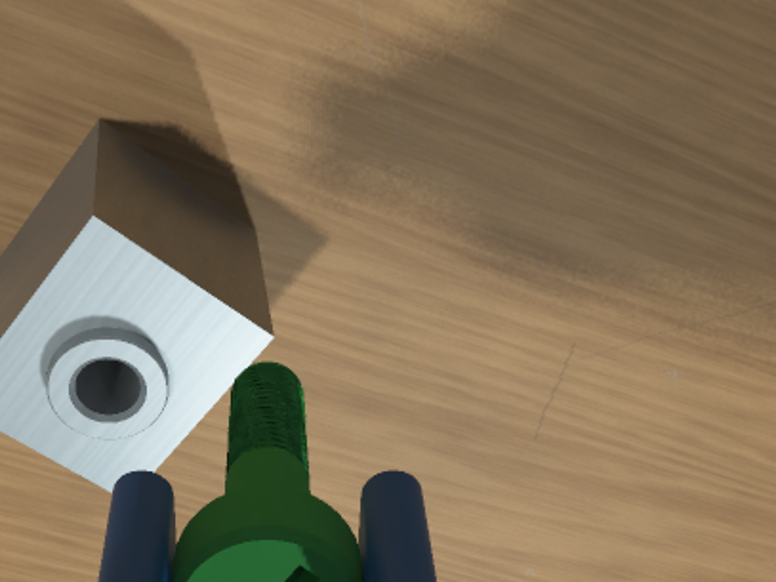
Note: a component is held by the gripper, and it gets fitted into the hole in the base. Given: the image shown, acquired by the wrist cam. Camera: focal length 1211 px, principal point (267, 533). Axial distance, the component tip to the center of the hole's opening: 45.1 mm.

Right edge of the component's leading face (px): (302, 394)
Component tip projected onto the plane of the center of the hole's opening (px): (244, 243)
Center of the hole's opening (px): (107, 390)
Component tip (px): (267, 394)
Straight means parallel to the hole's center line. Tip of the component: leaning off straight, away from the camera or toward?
Away
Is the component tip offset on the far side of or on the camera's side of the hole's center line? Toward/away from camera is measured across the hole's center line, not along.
Camera's side
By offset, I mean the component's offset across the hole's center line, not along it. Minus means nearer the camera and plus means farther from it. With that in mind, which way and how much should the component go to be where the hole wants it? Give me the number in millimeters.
+27 mm
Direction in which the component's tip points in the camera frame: [0.00, -0.47, 0.88]
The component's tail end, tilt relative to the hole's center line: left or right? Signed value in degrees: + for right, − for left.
-5
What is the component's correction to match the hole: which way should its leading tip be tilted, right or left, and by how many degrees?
Left, 5 degrees
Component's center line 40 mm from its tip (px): (267, 535)
